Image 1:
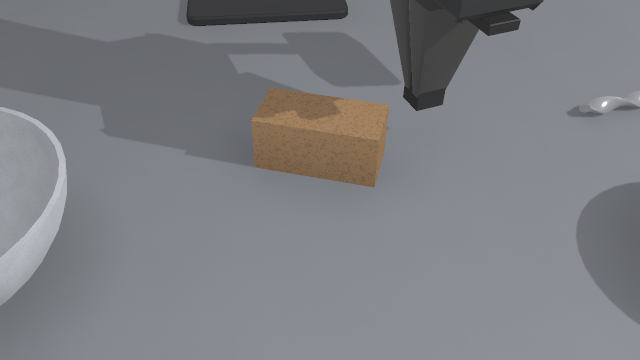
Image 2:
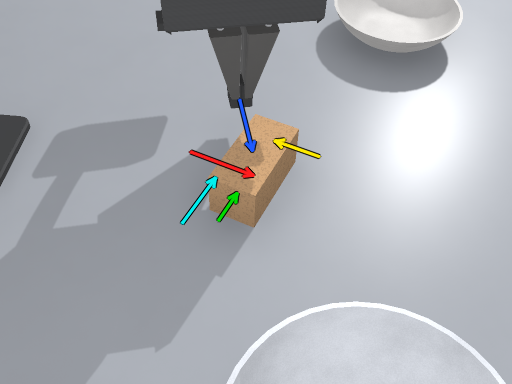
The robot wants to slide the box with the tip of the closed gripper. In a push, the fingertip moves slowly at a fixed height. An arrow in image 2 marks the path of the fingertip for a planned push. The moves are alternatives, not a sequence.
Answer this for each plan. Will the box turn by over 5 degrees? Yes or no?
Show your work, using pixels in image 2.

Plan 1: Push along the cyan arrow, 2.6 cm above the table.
Center of mass: [254, 169]
Path: [182, 222] to [215, 178]
Looking along the push, its line passes 1.8 cm left of the center of mass.
Pushing on the left turns it clockwise.
Answer: Yes

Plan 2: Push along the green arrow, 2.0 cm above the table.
Center of mass: [254, 169]
Path: [218, 220] to [236, 193]
The line of the push goes through the center of mass.
That leaves almost no lever to turn it.
Answer: No
